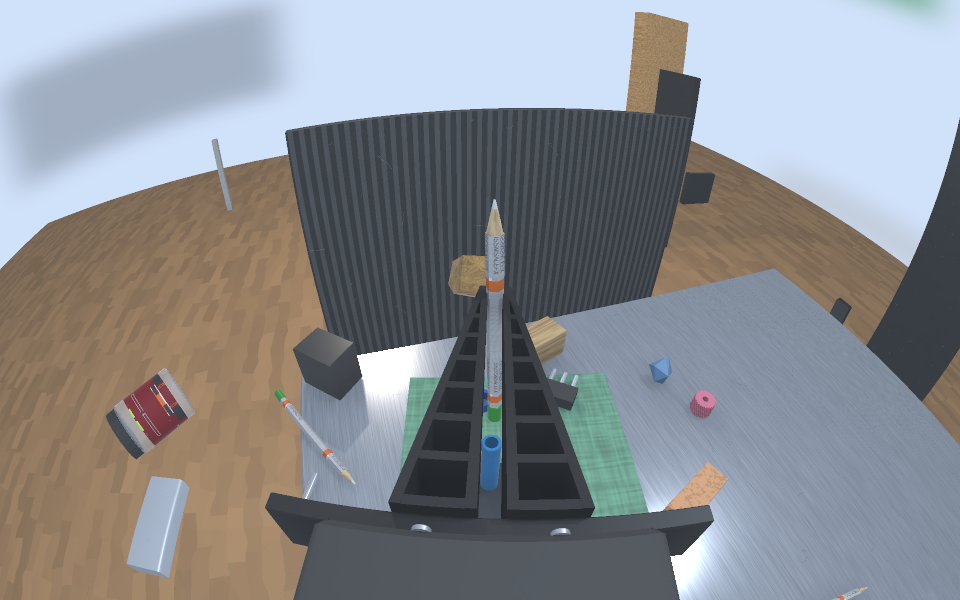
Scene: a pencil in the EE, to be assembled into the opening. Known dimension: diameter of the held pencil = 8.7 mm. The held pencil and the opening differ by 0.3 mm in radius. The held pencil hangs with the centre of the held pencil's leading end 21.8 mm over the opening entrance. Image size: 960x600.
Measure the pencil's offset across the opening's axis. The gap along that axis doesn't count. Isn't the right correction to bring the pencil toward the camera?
Yes

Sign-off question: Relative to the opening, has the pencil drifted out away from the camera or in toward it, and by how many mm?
Out away from the camera, 4.5 mm

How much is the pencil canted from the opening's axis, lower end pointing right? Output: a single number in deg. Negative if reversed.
2
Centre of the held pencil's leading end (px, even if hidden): (494, 417)
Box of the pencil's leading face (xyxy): [489, 413, 499, 421]
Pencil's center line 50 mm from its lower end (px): (494, 360)
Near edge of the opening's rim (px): (491, 448)
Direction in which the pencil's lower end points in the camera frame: [0.02, 0.82, 0.58]
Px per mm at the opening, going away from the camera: 1.2
